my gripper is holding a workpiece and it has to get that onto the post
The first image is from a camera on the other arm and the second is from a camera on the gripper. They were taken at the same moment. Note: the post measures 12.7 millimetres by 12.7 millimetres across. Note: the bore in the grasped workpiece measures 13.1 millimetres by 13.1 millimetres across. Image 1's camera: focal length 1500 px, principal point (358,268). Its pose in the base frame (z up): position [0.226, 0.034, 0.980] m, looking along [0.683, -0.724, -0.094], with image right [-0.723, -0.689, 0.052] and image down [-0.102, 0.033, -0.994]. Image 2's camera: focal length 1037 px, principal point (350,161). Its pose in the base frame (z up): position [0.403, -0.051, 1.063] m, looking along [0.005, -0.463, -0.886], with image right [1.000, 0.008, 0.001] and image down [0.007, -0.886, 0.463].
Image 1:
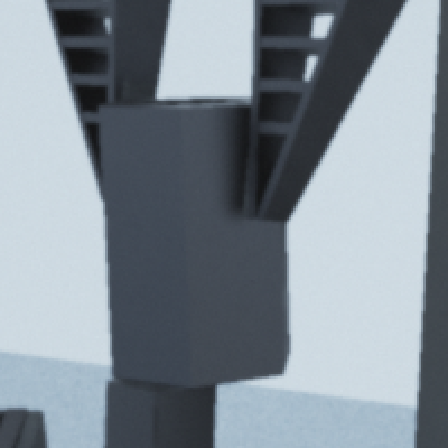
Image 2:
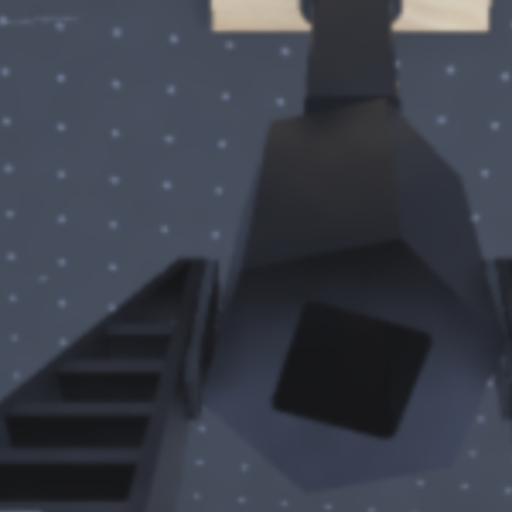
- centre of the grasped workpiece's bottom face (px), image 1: (204,365)
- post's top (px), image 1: (161,382)
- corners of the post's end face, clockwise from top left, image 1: (103,380), (167,373), (220,385), (155,393)
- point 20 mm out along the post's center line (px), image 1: (167,253)
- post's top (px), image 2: (352,139)
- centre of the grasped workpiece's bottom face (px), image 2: (349,200)
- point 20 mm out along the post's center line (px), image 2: (352,215)
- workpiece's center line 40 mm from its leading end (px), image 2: (350,363)
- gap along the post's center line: 2 mm
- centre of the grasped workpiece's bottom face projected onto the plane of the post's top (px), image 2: (349,192)
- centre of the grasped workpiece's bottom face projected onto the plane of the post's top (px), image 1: (203,378)
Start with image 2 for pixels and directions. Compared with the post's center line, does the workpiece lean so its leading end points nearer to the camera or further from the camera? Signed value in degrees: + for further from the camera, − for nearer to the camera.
+6
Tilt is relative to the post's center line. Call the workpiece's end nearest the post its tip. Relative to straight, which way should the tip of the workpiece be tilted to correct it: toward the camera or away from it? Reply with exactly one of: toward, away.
toward
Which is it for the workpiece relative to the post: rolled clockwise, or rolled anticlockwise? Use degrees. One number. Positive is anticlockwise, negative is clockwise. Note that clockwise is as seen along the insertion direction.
-18
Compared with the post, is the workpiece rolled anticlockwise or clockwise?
clockwise
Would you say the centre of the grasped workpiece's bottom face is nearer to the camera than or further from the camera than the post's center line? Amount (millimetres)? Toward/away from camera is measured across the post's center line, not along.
further, 8 mm
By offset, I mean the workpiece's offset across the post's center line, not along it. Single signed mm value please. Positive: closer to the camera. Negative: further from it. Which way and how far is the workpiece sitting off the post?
-8
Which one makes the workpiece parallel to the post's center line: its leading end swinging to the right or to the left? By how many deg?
0°
